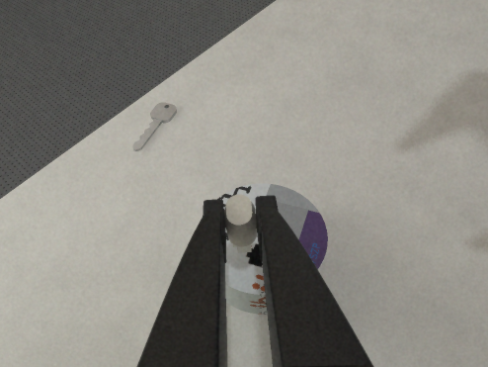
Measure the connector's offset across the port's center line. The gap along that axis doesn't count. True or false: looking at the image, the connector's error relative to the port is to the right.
False

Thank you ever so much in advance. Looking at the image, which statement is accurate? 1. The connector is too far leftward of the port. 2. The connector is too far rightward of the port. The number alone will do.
1

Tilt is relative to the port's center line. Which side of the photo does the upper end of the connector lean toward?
The left.

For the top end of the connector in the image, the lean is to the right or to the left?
left

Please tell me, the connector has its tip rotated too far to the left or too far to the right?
Too far to the right.

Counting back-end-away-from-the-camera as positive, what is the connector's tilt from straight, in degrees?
-6 degrees

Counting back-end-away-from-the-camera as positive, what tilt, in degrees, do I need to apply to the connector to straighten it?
6 degrees

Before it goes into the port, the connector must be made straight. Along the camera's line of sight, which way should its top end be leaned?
Away from the camera

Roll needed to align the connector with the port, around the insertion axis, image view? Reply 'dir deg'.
cw 23

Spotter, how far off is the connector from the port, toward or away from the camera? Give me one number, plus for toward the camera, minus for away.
-2.2 mm

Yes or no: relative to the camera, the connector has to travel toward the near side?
Yes
